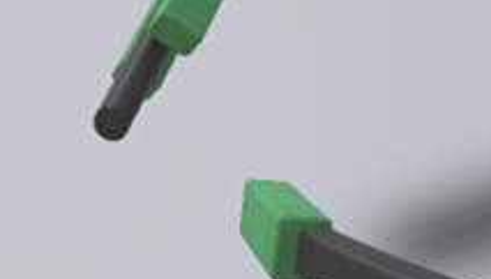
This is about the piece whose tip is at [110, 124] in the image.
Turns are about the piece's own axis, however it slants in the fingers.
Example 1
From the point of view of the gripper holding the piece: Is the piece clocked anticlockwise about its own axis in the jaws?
No

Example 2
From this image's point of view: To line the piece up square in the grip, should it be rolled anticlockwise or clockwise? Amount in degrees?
Clockwise, 10°
